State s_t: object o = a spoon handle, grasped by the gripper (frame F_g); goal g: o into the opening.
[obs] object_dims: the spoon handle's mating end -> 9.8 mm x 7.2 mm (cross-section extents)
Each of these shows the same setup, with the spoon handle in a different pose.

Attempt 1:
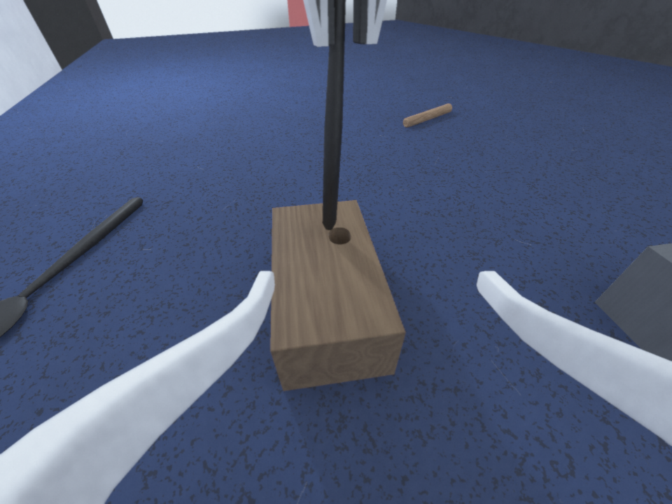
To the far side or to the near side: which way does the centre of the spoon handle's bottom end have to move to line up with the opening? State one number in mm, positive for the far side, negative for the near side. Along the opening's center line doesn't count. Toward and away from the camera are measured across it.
-2

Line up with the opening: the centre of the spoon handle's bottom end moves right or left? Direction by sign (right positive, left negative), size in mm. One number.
6

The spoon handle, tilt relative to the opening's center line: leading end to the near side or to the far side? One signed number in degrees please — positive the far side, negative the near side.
1

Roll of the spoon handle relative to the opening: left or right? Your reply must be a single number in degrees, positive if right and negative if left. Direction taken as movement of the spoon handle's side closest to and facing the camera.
-17

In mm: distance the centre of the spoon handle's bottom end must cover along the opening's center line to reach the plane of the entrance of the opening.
4 mm

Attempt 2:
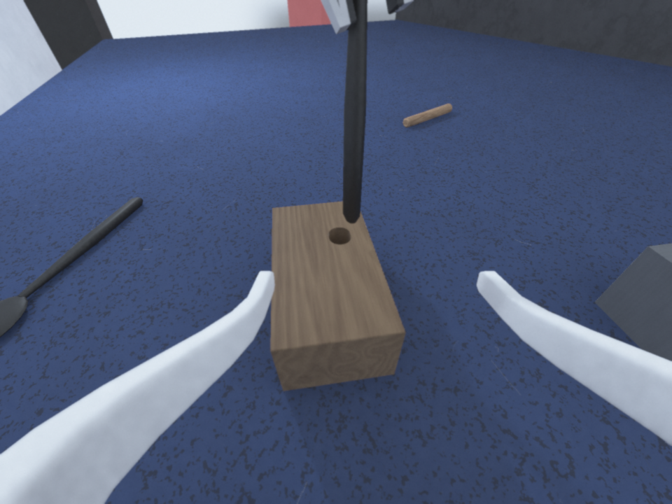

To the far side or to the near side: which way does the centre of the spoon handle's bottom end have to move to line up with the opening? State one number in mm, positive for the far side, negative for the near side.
-1

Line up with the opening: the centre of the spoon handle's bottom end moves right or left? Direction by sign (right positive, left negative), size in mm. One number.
-6

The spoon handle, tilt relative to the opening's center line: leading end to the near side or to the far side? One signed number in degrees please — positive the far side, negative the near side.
-3

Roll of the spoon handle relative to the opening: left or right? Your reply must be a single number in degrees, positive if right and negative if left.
30

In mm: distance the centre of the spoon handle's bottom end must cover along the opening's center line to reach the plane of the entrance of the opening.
9 mm
